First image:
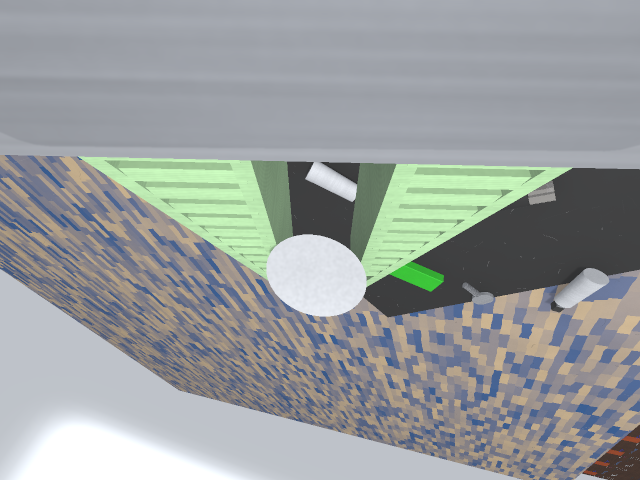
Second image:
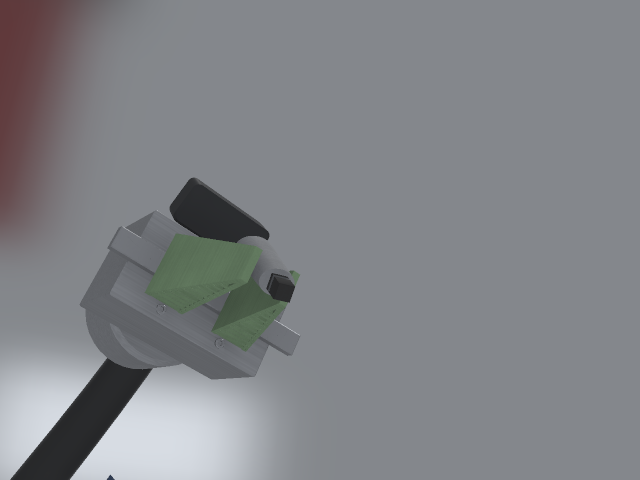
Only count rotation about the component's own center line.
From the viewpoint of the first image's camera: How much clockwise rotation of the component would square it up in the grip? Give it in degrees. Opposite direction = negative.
-17
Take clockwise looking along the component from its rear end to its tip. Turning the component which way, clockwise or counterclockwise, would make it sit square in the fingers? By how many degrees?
17° counterclockwise
